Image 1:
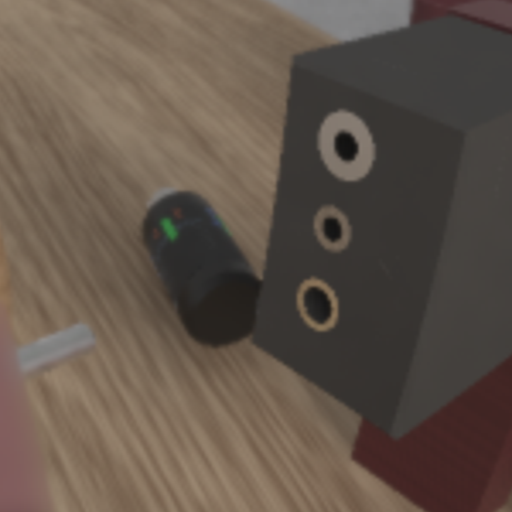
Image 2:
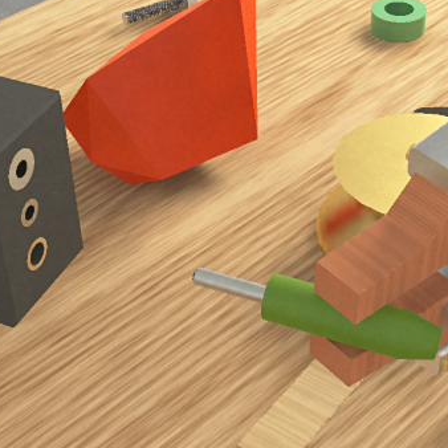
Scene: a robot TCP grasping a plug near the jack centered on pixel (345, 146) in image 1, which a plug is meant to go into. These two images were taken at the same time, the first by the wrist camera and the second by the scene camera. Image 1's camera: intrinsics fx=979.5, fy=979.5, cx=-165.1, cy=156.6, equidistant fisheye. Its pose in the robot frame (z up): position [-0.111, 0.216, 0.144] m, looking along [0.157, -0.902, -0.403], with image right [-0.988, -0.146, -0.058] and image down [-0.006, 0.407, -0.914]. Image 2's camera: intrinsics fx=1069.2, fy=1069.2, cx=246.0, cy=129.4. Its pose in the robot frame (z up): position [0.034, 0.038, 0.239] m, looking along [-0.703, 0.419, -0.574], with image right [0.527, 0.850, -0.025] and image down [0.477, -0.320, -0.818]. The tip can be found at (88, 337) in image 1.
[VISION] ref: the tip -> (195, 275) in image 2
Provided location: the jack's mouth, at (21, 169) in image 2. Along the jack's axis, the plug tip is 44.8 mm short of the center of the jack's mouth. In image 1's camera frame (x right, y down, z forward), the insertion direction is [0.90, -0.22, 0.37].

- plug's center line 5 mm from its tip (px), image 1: (56, 350)
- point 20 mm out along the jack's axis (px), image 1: (253, 180)
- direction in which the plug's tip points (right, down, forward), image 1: [0.89, -0.23, 0.39]
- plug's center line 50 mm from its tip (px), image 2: (413, 337)
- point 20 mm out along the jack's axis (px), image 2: (96, 189)
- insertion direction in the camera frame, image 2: [-0.91, -0.22, 0.35]
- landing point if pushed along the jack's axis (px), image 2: (26, 224)
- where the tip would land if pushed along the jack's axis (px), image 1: (321, 238)
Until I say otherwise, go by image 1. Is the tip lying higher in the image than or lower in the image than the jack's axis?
lower
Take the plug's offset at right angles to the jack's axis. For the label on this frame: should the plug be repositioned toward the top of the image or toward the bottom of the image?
Top
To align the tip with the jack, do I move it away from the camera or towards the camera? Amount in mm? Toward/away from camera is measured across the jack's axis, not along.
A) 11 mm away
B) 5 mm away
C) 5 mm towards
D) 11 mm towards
D
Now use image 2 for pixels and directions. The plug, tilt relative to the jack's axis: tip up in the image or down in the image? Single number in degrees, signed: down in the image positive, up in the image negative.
1
